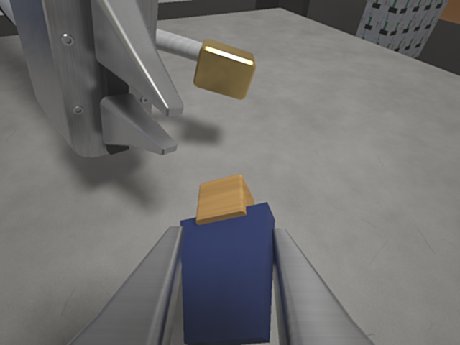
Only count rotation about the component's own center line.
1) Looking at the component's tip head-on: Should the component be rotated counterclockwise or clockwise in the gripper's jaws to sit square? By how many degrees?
21.3° counterclockwise
